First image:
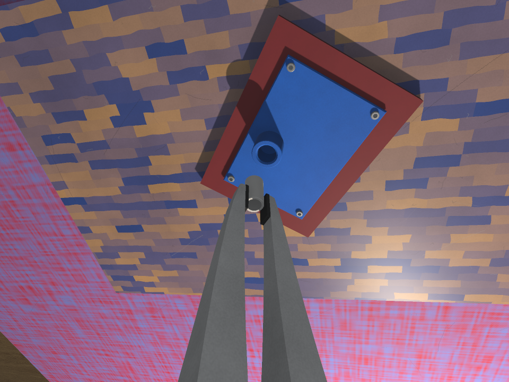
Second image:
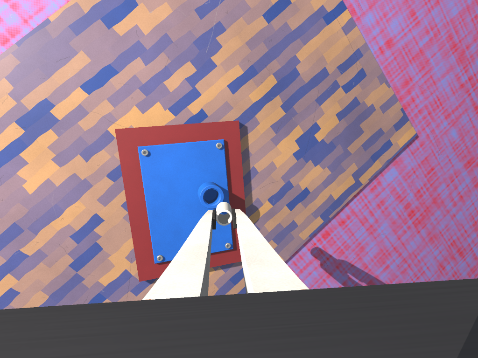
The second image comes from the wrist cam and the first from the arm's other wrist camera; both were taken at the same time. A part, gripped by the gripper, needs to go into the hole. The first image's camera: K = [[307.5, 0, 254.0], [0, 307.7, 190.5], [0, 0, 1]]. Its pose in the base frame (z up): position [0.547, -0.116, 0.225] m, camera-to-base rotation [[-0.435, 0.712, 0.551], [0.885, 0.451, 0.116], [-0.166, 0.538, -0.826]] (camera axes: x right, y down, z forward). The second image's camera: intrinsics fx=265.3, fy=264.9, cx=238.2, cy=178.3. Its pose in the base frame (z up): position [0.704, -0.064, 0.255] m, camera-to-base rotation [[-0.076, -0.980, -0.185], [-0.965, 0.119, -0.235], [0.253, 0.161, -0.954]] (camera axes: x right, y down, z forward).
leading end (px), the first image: (254, 182)
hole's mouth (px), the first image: (266, 154)
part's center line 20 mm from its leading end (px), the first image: (254, 204)
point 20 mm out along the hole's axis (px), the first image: (262, 168)
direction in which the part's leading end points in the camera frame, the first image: [0.00, -0.62, 0.79]
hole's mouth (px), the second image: (212, 197)
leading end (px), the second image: (223, 209)
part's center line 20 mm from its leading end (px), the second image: (224, 217)
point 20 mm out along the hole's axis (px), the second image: (215, 202)
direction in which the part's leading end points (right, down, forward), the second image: [-0.07, -0.17, 0.98]
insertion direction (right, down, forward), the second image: [-0.25, -0.16, 0.95]
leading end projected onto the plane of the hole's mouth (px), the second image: (214, 196)
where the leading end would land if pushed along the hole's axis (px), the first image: (263, 153)
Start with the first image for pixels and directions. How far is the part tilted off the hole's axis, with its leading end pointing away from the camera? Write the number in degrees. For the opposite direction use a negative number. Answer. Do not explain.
-3
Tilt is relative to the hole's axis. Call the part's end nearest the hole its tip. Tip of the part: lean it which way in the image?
Right
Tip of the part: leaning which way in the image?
Left
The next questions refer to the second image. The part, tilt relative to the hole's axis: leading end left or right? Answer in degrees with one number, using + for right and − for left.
11
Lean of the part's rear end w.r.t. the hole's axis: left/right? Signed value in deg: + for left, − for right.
11
